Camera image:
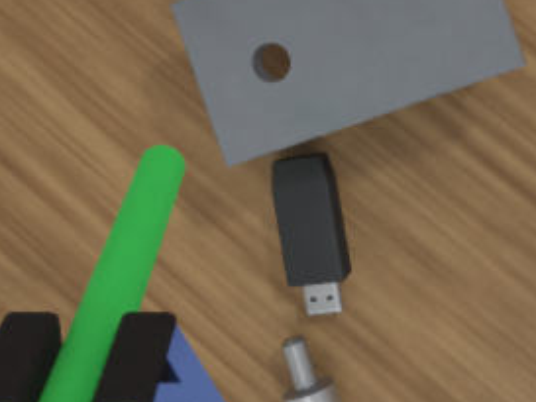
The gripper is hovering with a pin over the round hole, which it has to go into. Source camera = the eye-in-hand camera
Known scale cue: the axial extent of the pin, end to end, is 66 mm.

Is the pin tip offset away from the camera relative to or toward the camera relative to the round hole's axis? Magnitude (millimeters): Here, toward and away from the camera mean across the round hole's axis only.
10 mm away
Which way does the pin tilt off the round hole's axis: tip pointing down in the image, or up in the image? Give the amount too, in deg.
20.7° up
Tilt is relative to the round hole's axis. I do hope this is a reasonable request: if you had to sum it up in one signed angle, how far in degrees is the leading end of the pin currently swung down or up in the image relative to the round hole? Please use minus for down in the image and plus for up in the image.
+20.7°
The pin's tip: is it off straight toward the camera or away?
Away, by 7.3°.
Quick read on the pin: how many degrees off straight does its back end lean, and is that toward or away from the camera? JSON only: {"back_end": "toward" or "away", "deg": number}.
{"back_end": "toward", "deg": 7.3}
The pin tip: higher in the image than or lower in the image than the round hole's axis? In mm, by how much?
11 mm lower
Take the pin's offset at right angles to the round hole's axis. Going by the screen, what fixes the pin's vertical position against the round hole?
Bring it higher
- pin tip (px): [162, 165]
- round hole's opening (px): [271, 62]
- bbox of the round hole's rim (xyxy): [252, 42, 290, 82]
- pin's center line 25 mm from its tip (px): [131, 249]
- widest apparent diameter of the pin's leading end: 46 px
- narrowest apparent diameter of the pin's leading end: 40 px
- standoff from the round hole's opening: 38 mm
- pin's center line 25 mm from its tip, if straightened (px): [87, 195]
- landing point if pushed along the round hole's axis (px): [243, 133]
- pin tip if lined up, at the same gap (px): [195, 79]
